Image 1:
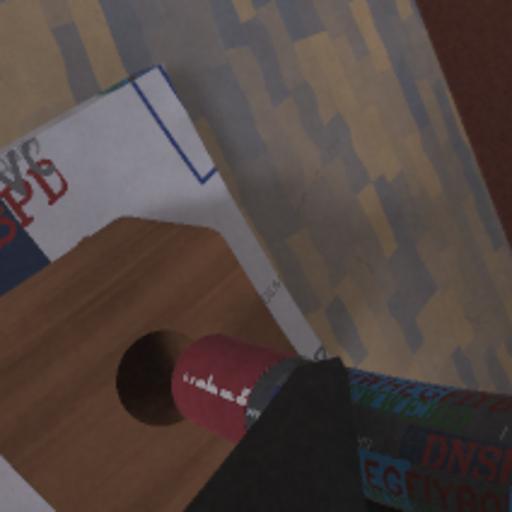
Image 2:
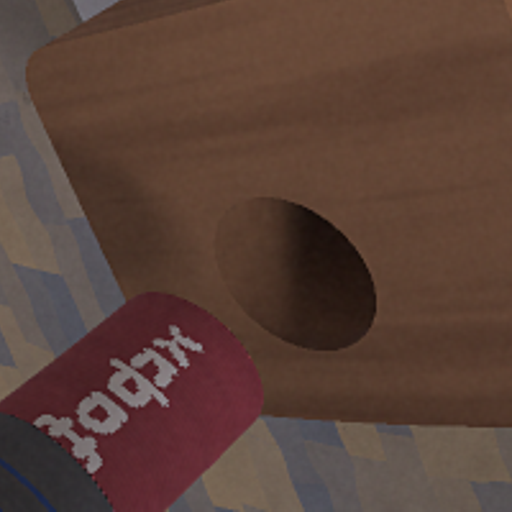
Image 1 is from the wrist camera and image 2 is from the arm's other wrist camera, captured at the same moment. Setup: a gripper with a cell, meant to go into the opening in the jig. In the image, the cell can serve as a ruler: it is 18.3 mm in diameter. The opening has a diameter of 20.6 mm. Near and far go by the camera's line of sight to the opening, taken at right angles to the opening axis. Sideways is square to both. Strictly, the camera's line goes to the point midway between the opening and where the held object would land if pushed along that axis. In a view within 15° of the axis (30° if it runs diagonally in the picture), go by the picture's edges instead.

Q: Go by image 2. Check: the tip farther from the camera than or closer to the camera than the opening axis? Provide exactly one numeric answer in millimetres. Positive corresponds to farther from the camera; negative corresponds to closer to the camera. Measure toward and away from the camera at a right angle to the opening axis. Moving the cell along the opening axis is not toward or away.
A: +3.8
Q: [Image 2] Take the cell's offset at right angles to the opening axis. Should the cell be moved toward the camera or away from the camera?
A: toward the camera
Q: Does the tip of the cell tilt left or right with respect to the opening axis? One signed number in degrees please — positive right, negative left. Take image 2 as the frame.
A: 0
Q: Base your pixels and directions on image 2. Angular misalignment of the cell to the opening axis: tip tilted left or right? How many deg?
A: 0 deg
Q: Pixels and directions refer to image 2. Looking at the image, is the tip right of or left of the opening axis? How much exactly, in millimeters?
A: 1.1 mm left
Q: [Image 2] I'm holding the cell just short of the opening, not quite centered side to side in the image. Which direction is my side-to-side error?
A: Leftward.
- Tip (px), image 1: (214, 380)
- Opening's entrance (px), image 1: (164, 379)
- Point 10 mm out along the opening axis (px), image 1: (191, 392)
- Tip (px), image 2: (190, 361)
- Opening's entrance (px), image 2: (292, 276)
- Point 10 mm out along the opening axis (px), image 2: (237, 331)
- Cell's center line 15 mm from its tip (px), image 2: (90, 450)
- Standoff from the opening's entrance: 14.1 mm
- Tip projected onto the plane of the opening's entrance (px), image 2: (269, 286)
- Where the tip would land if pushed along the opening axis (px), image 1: (174, 363)
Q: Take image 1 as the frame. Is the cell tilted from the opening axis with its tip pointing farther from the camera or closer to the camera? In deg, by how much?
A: 0 deg
